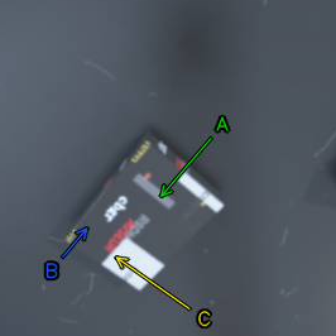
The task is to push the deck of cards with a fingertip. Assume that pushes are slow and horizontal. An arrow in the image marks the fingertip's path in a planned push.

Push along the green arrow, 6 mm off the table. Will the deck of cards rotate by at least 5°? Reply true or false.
false
